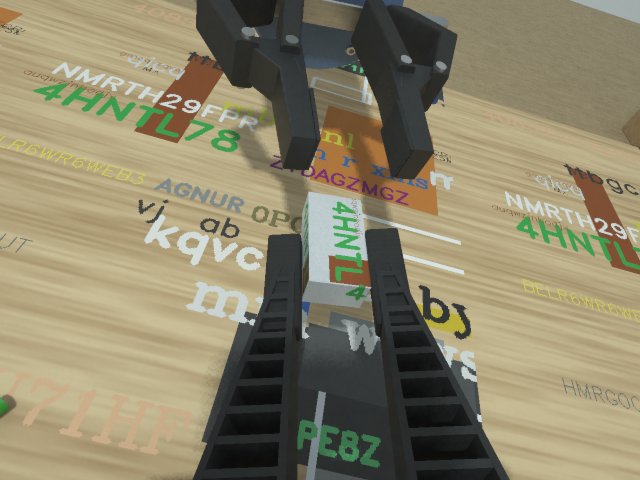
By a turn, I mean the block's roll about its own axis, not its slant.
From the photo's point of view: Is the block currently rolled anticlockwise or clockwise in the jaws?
clockwise
